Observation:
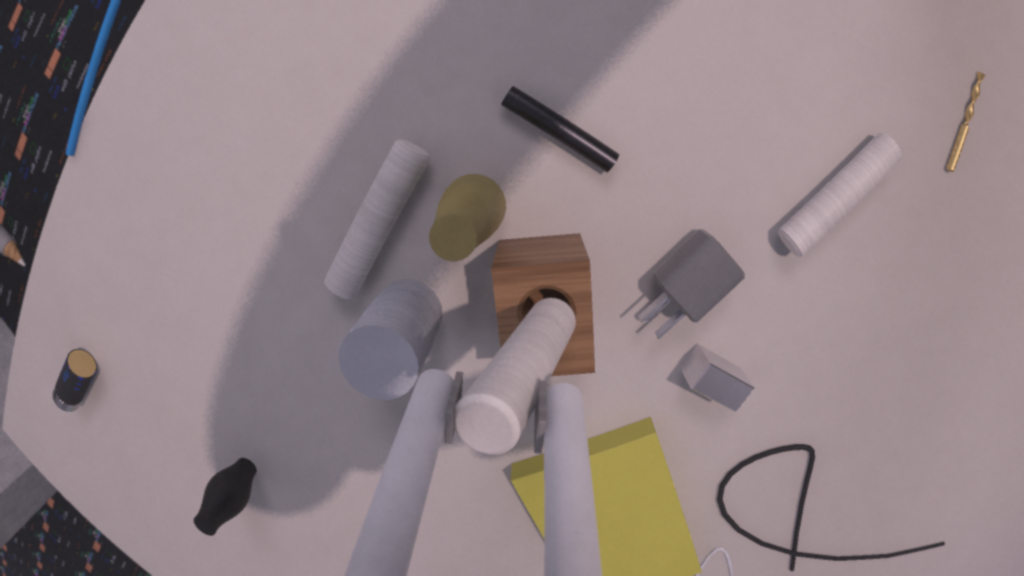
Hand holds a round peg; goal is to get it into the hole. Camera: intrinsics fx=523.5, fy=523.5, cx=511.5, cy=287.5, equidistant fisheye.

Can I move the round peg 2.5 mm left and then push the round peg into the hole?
No. Tilt the round peg's rear end 14° right and 3° away from the camera, pivoting on its leading end. Then make that move, and push it straight in.
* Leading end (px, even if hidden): [553, 319]
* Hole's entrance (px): [546, 313]
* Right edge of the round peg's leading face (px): [572, 319]
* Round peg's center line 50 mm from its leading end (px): [518, 373]
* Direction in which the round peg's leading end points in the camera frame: [0.29, -0.29, 0.91]
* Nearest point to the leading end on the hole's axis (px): [547, 321]
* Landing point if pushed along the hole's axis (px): [552, 311]
